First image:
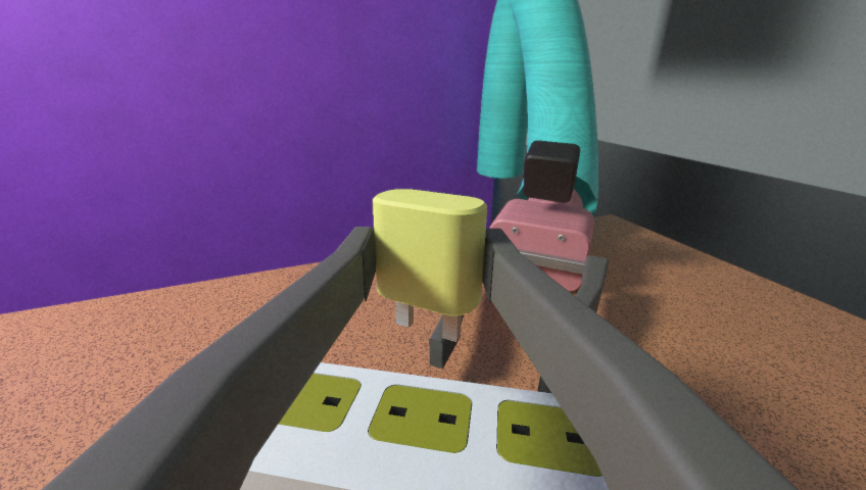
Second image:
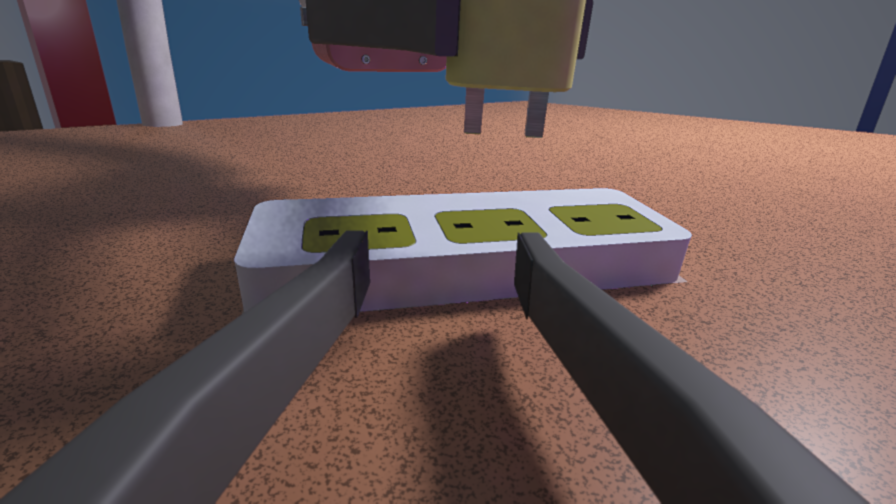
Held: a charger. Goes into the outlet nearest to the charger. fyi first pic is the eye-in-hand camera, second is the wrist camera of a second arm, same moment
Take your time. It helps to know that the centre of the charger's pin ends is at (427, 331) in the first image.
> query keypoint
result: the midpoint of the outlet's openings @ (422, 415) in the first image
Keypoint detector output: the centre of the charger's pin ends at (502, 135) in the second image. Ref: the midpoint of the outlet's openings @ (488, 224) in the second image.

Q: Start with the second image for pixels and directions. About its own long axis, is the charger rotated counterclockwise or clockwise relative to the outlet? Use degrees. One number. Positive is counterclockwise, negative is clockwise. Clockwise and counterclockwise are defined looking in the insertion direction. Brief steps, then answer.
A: Across its tip, its midline runs from (463, 132) to (542, 137)
Matched to the outlet, that would run from (464, 135) to (538, 134)
So it's rolled about 17° clockwise
Answer: -17
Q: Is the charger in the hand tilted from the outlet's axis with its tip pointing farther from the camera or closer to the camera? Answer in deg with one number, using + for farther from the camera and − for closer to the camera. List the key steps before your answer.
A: If it were straight, the charger would be seen about 78° from end-on
It's seen about 78° from end-on
Its back end leans 78 - 78 = 0°
Answer: 0
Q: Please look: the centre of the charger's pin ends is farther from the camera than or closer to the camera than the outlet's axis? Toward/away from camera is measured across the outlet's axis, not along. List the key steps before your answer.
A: The second image: tip at (502, 135), outlet at (488, 224)
The first image: tip at (427, 331), outlet at (422, 415)
Let g be the gap along the axis, d the offset away from the second image's camera, and s the offset to the right in the second image
s ≈ 2.0 mm
In the second image it looks 32.5 mm out along the axis: 0.92 g + 0.39 d = 32.5
In the first image it looks 32.0 mm out along the axis: 0.71 g - 0.6 d + 0.37 s = 32.0
Solving: g = 38.2 mm, d = -6.9 mm
Answer: closer
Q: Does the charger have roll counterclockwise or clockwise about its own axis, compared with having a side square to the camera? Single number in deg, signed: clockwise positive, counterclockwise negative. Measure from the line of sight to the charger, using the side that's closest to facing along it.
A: -4
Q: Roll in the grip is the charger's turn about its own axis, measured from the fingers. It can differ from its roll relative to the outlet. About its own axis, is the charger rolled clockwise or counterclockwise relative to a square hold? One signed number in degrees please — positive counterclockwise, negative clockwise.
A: -27
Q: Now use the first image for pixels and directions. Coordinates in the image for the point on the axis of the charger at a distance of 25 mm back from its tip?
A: (428, 276)
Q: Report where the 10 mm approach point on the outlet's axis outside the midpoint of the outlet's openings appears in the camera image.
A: (422, 396)
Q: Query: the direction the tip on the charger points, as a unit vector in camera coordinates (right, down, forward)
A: [-0.01, 0.94, 0.35]
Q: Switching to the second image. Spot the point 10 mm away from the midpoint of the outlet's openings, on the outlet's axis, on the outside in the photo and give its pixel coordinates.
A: (490, 201)
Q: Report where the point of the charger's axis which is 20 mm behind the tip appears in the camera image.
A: (508, 75)
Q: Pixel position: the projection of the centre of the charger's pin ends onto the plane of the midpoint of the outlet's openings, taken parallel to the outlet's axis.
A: (493, 231)
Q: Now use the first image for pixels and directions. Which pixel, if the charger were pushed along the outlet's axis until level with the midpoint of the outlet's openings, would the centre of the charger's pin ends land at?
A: (426, 403)
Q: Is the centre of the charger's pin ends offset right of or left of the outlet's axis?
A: right
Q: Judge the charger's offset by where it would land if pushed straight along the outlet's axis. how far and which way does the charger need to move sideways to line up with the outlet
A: 1.8 mm left
